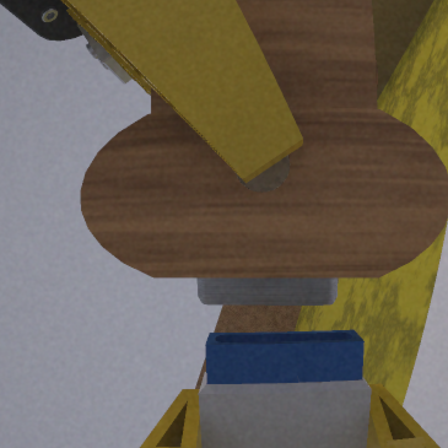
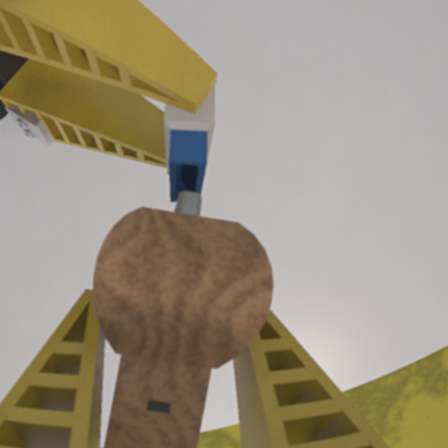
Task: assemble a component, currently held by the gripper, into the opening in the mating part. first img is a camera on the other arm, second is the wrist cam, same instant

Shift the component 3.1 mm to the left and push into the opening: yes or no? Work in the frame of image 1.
No. That move goes the wrong way. Swing the component's back end 5 degrees further from the camera, pivoting on its tip. Roll it 4 degrees anticlockwise, as seen from its back end. Shift the component 3.1 mm to the right. Then guide it straight in.
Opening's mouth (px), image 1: (284,337)
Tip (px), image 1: (267,301)
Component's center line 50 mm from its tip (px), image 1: (263,30)
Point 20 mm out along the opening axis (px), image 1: (283,231)
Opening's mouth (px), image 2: (186,184)
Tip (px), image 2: (185,208)
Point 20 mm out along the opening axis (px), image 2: (181,265)
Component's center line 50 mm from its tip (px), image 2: (149,421)
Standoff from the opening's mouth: 7.0 mm
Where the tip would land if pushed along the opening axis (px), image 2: (186,180)
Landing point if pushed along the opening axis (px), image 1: (267,337)
